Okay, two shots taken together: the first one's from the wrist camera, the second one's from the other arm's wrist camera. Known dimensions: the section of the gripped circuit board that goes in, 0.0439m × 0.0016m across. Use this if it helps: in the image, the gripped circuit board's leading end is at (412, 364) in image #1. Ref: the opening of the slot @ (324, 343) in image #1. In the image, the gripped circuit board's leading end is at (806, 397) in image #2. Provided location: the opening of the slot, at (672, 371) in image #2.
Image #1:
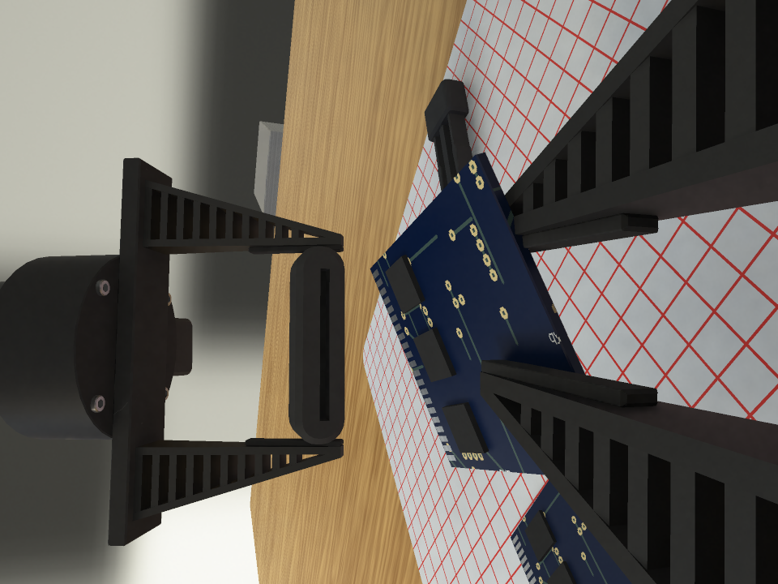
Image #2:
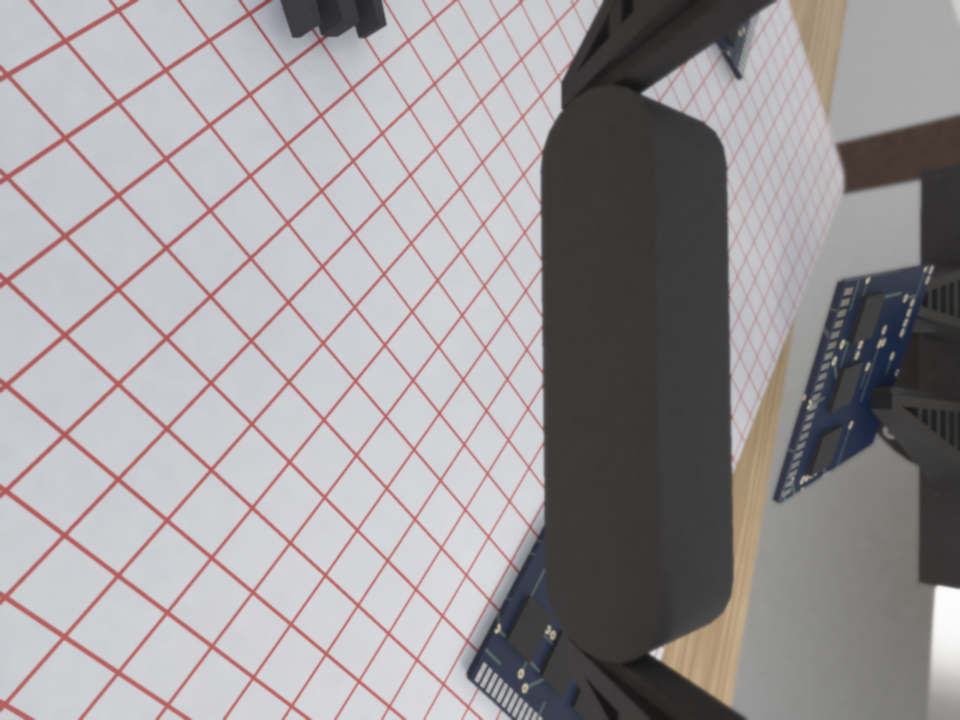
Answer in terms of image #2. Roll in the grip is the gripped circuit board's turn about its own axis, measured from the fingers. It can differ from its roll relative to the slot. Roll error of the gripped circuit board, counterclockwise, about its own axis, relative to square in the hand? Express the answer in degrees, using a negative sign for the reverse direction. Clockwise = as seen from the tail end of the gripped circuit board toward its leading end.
20

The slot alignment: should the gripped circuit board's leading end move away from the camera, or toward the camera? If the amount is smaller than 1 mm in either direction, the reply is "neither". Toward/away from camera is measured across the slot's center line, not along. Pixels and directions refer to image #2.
Toward

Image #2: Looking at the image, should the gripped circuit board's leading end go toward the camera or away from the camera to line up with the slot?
Toward

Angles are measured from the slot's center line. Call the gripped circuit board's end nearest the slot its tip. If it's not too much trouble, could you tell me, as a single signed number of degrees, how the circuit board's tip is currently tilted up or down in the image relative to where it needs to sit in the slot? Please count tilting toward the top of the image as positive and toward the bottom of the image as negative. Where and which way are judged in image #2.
-9°

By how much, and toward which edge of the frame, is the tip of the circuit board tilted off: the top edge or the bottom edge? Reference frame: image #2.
9° toward the bottom edge

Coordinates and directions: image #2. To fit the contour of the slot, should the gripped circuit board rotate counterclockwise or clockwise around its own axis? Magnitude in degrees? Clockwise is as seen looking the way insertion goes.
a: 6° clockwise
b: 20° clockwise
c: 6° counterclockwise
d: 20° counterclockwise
b

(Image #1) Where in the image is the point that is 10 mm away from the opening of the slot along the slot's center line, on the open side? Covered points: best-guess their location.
(331, 343)

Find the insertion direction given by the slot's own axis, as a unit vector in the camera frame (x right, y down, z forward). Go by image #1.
[-0.29, 0.10, 0.95]

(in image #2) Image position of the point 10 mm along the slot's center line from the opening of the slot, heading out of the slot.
(715, 371)

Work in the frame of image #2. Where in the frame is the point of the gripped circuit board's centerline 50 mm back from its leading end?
(896, 358)

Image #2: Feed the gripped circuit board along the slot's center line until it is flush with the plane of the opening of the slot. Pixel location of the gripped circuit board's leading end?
(619, 411)

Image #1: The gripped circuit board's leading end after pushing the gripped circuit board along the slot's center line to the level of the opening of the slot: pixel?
(350, 360)

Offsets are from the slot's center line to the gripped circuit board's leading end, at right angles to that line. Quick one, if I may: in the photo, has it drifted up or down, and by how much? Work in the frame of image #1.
Down, 5.0 mm
